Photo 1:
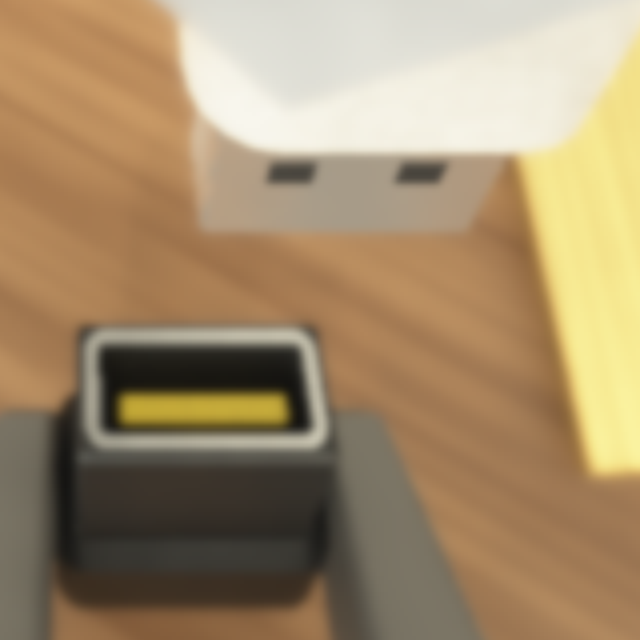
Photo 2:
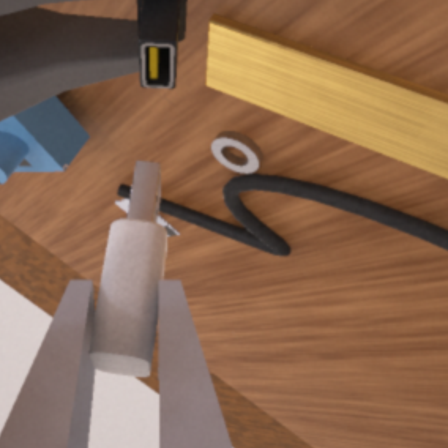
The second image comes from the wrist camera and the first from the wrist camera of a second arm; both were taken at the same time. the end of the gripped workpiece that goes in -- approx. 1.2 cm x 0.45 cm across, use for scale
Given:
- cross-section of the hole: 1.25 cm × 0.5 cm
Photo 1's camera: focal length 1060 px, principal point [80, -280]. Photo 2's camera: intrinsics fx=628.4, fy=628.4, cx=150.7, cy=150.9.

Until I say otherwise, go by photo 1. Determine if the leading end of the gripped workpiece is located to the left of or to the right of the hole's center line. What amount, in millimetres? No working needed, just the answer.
right, 4 mm

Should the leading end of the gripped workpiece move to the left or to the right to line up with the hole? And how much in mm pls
left, 4 mm

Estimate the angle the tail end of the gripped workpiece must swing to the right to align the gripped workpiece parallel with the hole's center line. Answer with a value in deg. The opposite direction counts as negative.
-1.3

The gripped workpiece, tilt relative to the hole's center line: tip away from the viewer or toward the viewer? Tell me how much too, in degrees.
away, 3.6°

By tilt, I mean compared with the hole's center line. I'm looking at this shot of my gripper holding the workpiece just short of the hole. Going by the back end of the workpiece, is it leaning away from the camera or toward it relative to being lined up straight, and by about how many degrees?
Toward the camera, 3.6°

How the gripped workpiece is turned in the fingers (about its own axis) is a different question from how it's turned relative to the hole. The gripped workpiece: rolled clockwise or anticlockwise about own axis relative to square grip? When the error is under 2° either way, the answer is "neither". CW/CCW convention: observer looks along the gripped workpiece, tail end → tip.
neither
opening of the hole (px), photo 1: [203, 387]
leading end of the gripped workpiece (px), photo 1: [325, 183]
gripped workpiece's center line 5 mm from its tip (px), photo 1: [343, 129]
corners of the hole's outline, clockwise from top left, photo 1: [96, 341], [302, 341], [316, 435], [97, 435]
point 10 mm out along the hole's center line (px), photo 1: [216, 309]
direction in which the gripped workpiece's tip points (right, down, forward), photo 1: [0.00, 0.75, 0.66]
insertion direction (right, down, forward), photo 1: [0.00, 0.80, 0.61]
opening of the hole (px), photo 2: [157, 66]
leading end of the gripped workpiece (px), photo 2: [149, 177]
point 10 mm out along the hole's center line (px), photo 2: [154, 107]
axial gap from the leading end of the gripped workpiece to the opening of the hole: 23 mm
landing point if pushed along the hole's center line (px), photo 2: [156, 79]
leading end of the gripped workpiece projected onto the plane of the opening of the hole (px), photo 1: [270, 390]

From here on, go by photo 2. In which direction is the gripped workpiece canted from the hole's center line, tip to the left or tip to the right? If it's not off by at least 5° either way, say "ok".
ok
